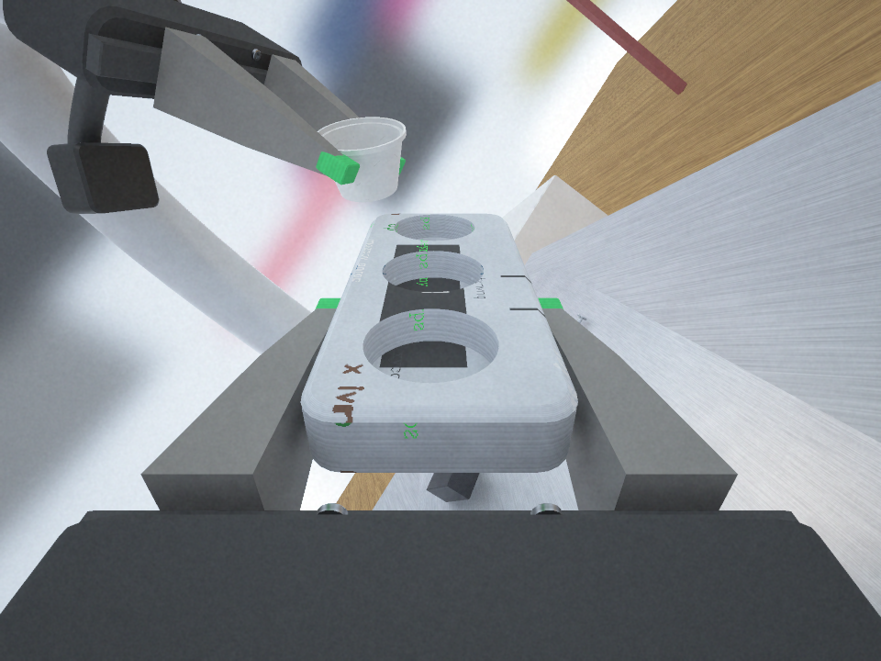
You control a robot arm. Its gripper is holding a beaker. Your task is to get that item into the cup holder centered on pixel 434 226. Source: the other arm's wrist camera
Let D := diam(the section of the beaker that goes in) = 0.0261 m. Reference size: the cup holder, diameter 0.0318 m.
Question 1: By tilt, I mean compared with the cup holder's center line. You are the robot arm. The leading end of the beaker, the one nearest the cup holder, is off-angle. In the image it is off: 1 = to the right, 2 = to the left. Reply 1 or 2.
1
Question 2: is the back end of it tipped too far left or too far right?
left
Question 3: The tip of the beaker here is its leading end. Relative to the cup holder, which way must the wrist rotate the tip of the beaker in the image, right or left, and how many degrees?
Left, 4.3 degrees
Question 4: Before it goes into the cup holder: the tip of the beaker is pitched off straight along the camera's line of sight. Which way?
Away from the lens
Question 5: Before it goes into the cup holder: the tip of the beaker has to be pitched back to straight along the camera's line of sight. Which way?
Toward the lens
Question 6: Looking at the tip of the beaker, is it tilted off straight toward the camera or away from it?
Away
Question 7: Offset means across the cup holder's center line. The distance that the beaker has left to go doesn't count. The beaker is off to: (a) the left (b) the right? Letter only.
a
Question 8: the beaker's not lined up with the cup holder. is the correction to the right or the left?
to the right
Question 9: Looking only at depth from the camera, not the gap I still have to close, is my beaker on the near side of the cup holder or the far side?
It's on the far side.
